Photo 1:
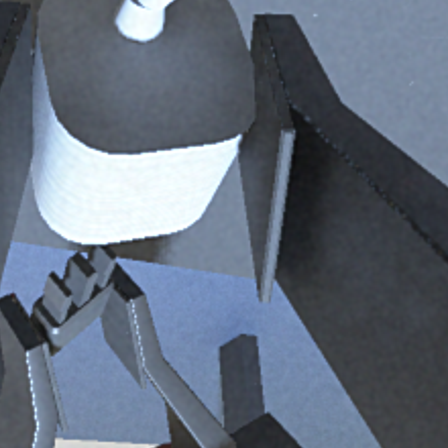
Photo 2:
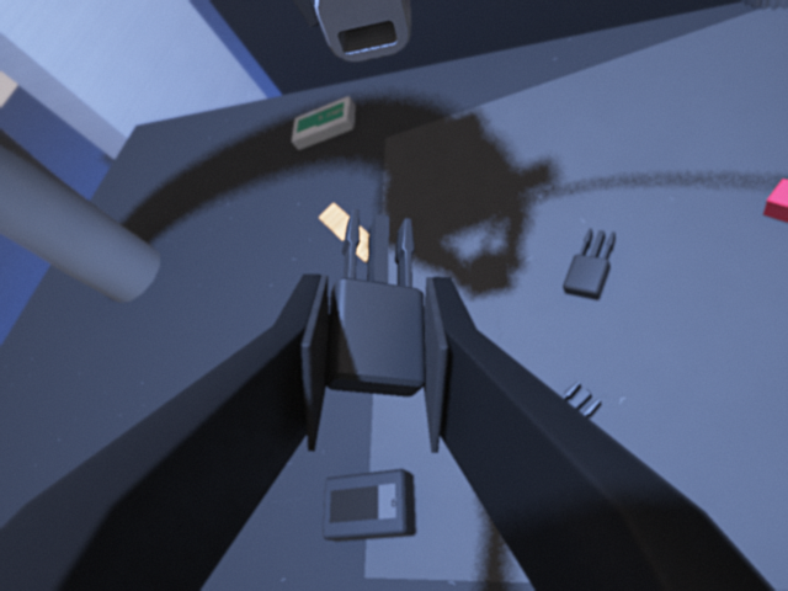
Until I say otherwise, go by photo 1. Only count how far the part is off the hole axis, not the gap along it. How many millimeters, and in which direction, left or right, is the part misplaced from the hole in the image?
2.6 mm, right

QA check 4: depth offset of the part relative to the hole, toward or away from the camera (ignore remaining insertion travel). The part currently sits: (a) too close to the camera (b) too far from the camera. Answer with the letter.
b

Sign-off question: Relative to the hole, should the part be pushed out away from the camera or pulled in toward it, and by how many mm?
In toward the camera, 4.1 mm

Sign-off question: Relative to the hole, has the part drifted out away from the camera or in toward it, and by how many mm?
Out away from the camera, 4.1 mm
